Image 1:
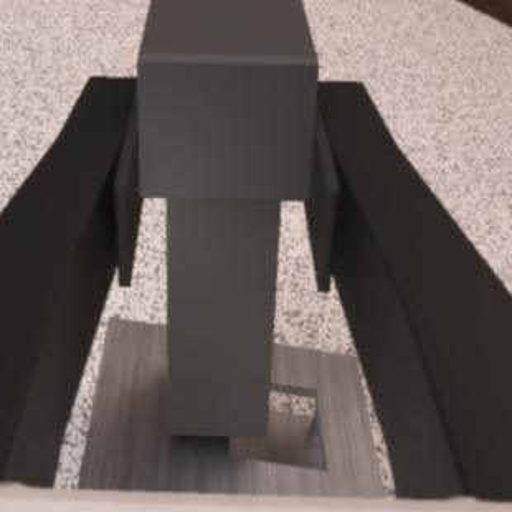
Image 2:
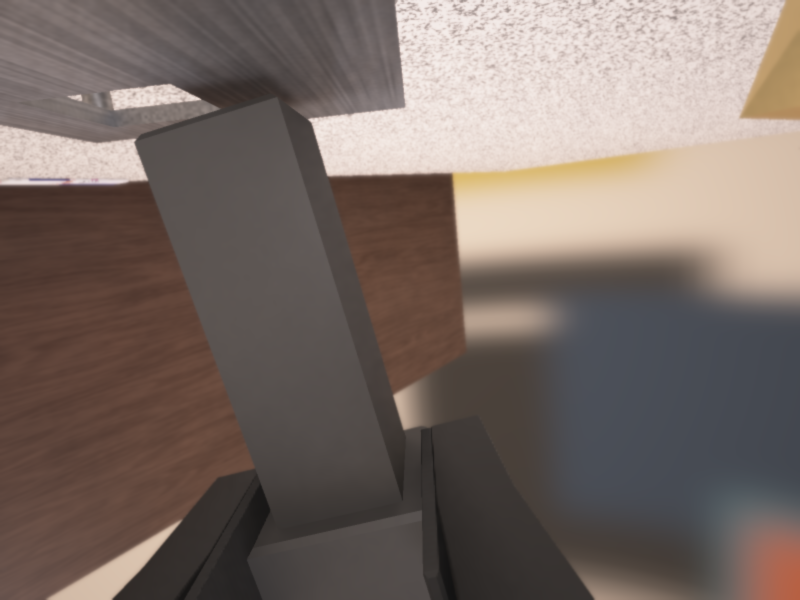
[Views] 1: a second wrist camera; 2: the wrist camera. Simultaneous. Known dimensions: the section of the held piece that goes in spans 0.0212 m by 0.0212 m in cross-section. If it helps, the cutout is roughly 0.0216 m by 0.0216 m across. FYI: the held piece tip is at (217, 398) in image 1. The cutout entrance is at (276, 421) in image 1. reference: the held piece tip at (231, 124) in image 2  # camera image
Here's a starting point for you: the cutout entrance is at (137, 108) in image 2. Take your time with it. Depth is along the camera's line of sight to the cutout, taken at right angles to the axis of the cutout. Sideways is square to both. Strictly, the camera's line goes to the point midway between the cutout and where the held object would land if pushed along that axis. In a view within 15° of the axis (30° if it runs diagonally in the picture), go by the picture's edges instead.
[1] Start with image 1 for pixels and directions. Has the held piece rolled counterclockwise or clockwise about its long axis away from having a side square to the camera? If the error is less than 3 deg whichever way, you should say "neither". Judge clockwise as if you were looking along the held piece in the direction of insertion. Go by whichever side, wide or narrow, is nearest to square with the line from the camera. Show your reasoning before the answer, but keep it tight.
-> Across its leading end, its midline runs from (175, 397) to (260, 399)
Square to the camera, that would run from (175, 396) to (260, 400)
So it's rolled about 1° counterclockwise
So: neither
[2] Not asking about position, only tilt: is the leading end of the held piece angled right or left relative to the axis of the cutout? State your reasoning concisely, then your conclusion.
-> Leading end at (217, 398)
50 mm back along its center line: (222, 216)
If it were straight, that would be at (264, 221)
The difference has a component of 41.2 px left
At about 5.01 px/mm, that's 41.2 / 5.01 = 8.2 mm
Its tail end leans asin(8.2 / 50) = 9° that way, so its leading end points right
So: Right
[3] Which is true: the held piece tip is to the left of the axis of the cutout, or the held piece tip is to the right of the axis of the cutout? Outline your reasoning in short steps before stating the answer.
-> Leading end at (217, 398), cutout at (276, 421)
Gap along the axis ≈ 3.9 mm
Pushed straight in, it lands at (214, 410)
Its miss has a component of 62.3 px left
Scale that way ≈ 4.47 px/mm
Offset = 62.3 / 4.47 = 13.9 mm
So: Left
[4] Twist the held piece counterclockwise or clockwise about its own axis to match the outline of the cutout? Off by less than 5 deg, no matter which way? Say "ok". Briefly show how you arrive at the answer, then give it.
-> Across its leading end, its midline runs from (175, 397) to (260, 399)
Matched to the cutout, that would run from (175, 396) to (260, 399)
So it's rolled about 0°
So: ok
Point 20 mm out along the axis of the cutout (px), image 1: (295, 357)
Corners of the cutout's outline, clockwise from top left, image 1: (229, 375), (317, 389), (327, 471), (229, 456)
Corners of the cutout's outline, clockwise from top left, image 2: (16, 102), (169, 83), (230, 113), (114, 127)
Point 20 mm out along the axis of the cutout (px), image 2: (163, 236)
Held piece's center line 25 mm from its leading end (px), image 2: (281, 275)
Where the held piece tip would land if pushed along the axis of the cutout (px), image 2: (227, 98)
